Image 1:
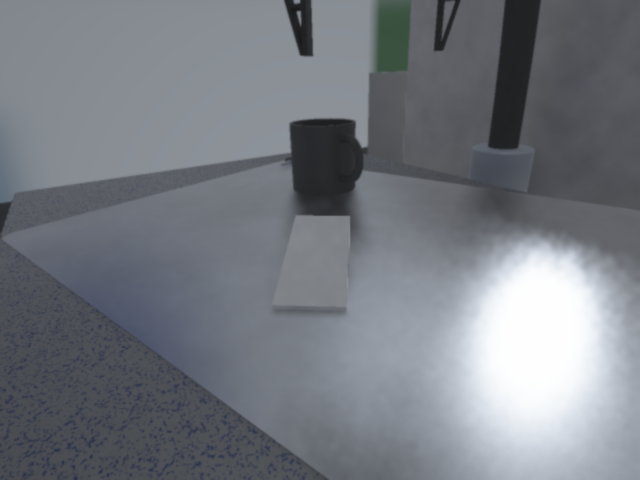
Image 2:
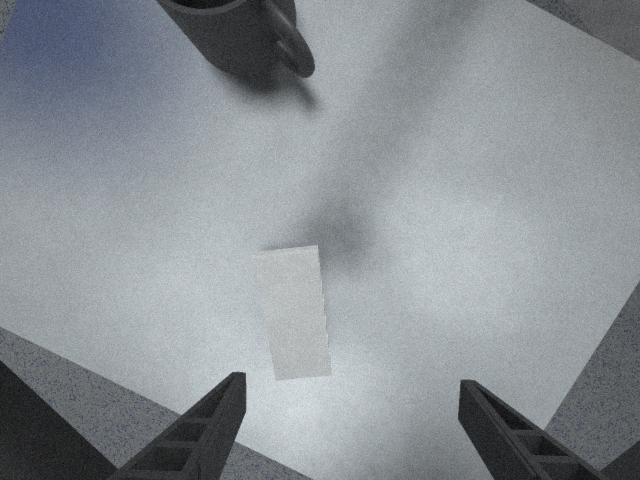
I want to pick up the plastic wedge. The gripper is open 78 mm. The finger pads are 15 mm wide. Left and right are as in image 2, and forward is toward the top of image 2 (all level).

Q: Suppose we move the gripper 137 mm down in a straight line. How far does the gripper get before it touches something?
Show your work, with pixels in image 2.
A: Path of the gripper's tip: (351, 395) to (339, 294)
Height above the table: 147 mm to 10 mm
After 129 mm, a finger hits the plastic wedge at (281, 285).
Answer: About 129 mm
